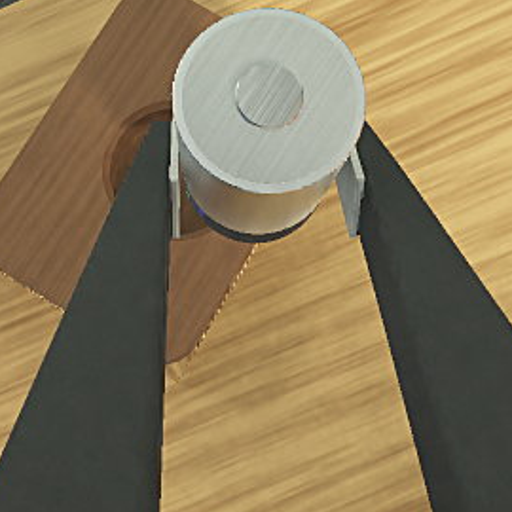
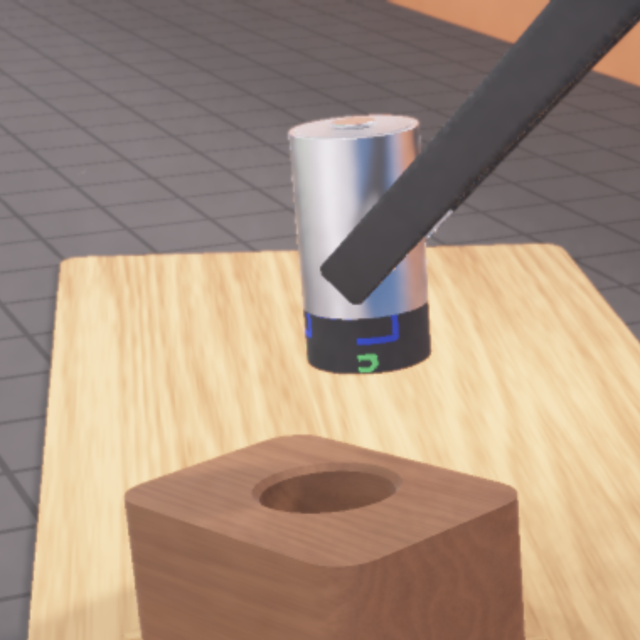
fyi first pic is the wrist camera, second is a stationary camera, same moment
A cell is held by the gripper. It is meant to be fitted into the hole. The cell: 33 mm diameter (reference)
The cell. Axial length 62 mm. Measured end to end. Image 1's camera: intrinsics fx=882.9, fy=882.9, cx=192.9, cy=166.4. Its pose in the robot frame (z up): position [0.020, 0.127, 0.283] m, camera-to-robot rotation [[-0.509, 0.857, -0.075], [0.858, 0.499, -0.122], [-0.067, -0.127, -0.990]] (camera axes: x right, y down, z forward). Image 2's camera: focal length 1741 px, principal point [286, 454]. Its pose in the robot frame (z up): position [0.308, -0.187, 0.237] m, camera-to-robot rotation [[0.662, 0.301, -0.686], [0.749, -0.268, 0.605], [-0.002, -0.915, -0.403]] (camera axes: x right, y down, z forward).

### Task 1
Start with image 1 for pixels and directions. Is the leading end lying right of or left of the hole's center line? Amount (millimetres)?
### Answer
right, 19.4 mm
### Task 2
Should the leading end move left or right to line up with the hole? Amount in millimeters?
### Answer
left, 19.4 mm
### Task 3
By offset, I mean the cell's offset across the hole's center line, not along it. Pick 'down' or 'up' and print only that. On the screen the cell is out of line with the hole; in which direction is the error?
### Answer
down
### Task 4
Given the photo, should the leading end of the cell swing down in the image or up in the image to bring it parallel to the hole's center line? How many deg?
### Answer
down, 1 degree
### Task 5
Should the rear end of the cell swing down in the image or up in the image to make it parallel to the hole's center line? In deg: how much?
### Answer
up, 1 degree
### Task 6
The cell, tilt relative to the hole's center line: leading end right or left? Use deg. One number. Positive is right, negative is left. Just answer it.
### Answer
1
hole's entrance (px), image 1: [174, 169]
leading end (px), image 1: [254, 174]
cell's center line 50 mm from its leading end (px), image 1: [265, 115]
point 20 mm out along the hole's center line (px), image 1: [173, 150]
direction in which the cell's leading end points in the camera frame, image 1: [0.03, 0.22, 0.97]
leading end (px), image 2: [369, 357]
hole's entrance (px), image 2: [326, 486]
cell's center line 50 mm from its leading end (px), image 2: [356, 169]
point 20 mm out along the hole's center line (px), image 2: [320, 413]
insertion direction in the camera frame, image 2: [0.09, 0.95, 0.31]
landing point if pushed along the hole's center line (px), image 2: [377, 463]
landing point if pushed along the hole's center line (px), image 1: [246, 199]
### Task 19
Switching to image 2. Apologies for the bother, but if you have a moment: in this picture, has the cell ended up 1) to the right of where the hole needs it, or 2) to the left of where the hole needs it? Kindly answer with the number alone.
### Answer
1
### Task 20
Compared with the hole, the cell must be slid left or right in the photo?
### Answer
Left
